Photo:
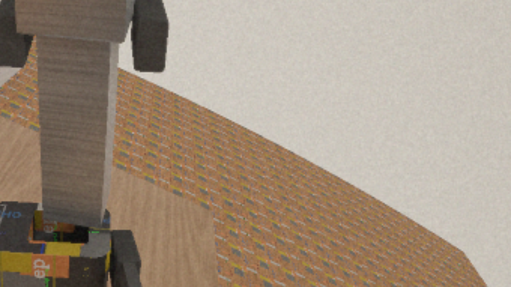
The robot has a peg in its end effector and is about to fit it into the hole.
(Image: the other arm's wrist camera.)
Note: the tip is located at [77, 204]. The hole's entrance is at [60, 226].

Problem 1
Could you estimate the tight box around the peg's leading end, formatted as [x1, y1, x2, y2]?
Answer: [42, 182, 110, 228]
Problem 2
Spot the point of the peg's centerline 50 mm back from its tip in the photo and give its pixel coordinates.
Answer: [79, 85]
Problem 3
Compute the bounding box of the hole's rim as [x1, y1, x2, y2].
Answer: [26, 209, 90, 243]
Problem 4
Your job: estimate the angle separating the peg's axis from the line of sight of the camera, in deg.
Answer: 47.8°
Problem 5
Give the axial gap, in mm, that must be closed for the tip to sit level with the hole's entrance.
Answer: 7 mm
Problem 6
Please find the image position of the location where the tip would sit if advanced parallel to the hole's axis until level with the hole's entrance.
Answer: [77, 221]
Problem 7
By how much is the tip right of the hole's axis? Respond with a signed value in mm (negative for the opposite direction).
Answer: 6
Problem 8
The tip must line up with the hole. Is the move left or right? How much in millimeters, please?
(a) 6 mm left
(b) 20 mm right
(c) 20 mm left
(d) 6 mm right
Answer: a
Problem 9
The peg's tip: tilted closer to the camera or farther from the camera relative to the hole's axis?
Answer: farther
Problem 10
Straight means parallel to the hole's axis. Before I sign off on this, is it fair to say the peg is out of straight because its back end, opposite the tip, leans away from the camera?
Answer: No
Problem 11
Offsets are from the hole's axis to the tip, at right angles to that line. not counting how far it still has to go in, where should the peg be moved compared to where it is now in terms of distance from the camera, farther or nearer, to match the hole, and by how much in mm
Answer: nearer, 4 mm
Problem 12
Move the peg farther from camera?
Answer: No
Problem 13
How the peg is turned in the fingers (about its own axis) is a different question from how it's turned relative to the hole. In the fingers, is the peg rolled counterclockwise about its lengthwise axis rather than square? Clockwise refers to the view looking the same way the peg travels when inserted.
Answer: no
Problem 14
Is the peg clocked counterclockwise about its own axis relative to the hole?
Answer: no
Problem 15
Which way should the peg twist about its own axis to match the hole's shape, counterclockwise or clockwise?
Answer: counterclockwise
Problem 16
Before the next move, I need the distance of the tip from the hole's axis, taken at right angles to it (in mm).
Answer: 7 mm
